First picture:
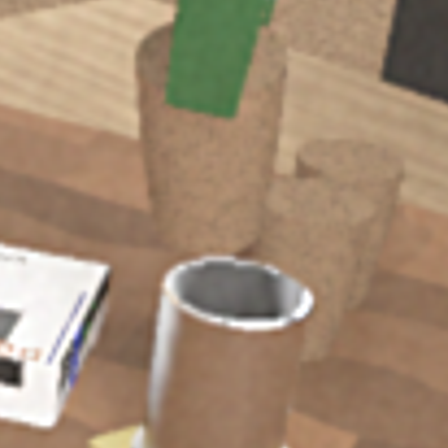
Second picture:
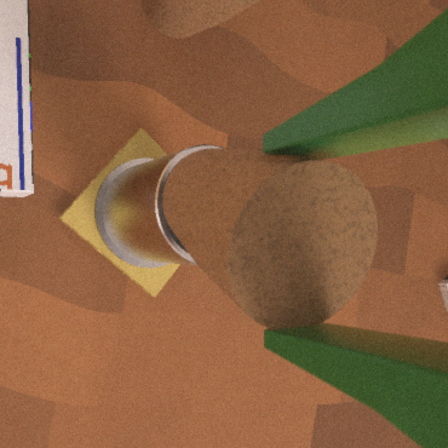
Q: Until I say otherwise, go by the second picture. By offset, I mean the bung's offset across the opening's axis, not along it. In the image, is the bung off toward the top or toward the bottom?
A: Top
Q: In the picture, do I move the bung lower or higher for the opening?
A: Move it lower in the picture.
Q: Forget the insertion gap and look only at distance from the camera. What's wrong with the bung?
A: Too close to the camera.
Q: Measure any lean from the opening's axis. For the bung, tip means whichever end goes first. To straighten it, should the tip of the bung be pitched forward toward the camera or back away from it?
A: The tip should be pitched forward toward the camera.
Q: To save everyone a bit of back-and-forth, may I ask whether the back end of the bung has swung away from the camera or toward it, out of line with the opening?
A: Toward
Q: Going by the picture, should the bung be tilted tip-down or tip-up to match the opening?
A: tip-down
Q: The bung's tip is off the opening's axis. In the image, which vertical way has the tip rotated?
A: Up
